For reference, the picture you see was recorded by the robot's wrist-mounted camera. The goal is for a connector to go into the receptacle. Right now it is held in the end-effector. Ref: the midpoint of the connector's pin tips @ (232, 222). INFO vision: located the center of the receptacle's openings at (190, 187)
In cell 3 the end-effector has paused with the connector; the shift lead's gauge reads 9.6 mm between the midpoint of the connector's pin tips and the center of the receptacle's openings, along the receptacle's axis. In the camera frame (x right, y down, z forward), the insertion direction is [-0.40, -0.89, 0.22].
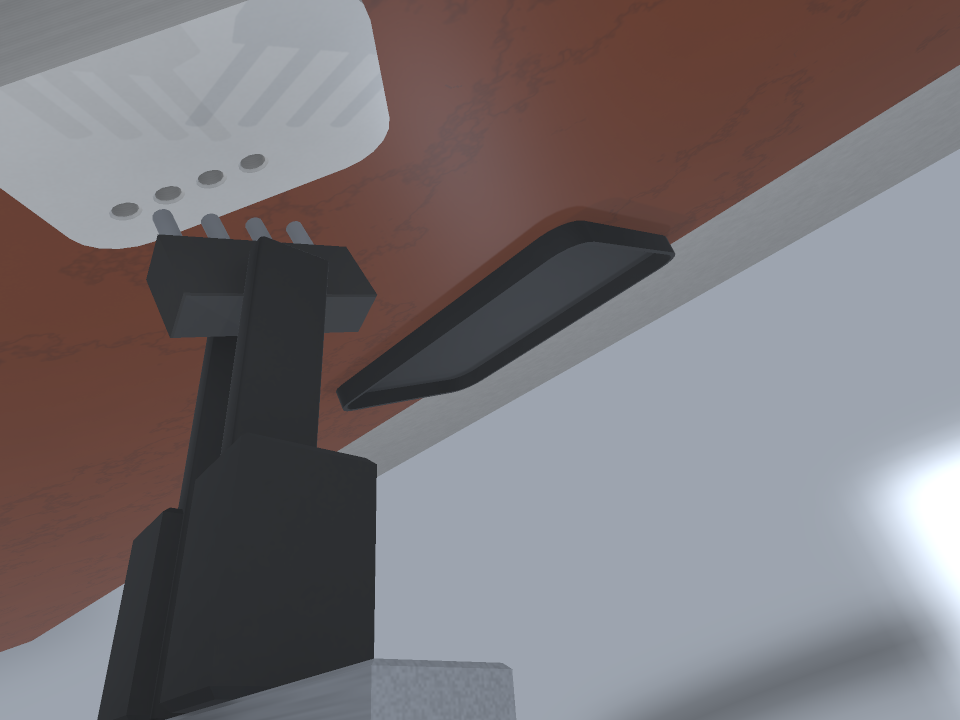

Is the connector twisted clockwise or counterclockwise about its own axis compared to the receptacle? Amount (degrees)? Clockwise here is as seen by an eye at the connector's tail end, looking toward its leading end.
clockwise, 41°

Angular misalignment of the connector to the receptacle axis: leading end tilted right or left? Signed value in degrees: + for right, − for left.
-5

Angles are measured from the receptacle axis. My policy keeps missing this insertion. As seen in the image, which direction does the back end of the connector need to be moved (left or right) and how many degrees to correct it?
Left, 5 degrees

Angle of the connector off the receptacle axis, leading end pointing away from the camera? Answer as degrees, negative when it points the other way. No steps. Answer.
18

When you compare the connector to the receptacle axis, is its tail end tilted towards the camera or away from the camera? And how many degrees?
towards, 18°

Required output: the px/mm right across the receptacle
5.8

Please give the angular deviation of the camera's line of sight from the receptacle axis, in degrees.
56°

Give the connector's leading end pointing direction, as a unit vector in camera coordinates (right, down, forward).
[-0.51, -0.72, 0.48]
